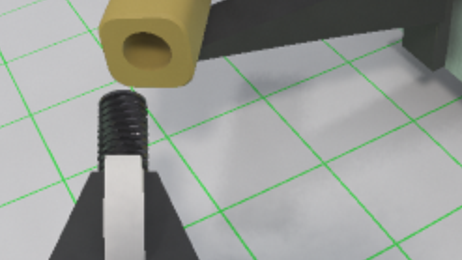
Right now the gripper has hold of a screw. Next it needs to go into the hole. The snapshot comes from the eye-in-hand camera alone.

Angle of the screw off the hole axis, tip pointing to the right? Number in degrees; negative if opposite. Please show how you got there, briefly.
Tip at (122, 102)
30 mm back along its center line: (123, 242)
If it were straight, that would be at (83, 221)
The difference has a component of 46.0 px to the right
At about 5.71 px/mm, that's 46.0 / 5.71 = 8.1 mm
Its tail end leans asin(8.1 / 30) = 16° that way, so its tip points to the left
Answer: -16
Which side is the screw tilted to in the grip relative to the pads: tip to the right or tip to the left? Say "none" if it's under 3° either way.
none
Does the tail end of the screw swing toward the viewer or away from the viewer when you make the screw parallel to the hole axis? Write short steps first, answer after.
If it were straight, the screw would be seen about 46° from end-on
It's seen about 56° from end-on
Its tail end leans 56 - 46 = 10° away from the viewer, so its tip points toward the viewer
Answer: Toward
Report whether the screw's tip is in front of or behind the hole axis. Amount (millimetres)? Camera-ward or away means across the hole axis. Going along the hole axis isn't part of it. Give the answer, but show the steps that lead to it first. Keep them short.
Tip at (122, 102), hole at (146, 52)
Gap along the axis ≈ 11.0 mm
Pushed straight in, it lands at (134, 67)
Its miss has a component of 17.9 px away from the viewer
Scale that way ≈ 3.56 px/mm
Offset = 17.9 / 3.56 = 5.0 mm
Answer: Behind, 5.0 mm
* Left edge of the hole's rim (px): (122, 44)
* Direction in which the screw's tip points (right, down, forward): [-0.02, -0.87, 0.50]
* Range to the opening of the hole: 14.2 cm
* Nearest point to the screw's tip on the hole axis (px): (135, 87)
